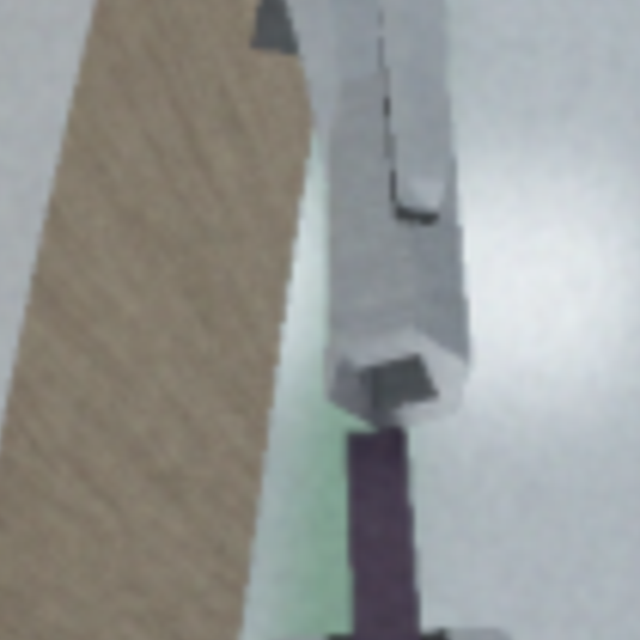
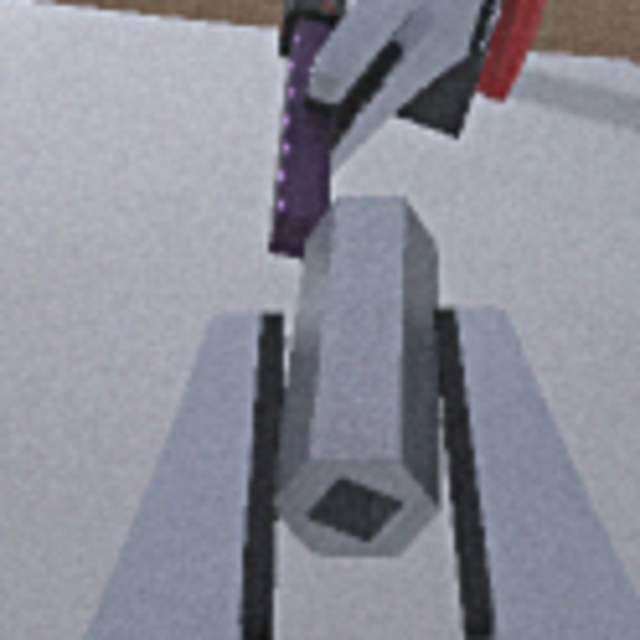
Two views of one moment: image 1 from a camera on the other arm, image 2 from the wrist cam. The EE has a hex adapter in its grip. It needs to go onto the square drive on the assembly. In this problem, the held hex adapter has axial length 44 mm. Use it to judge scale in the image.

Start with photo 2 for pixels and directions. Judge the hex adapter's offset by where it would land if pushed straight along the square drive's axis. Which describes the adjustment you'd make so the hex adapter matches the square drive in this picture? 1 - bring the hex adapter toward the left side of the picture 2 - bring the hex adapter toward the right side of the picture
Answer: 1
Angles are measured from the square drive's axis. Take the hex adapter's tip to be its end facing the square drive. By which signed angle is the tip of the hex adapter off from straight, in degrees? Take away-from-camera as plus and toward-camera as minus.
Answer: +2°
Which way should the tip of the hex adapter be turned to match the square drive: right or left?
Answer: Left
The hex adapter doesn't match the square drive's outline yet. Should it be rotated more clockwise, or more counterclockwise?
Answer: It should be rotated more counterclockwise.
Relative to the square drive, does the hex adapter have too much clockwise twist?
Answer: Yes.
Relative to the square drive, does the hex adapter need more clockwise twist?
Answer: No.
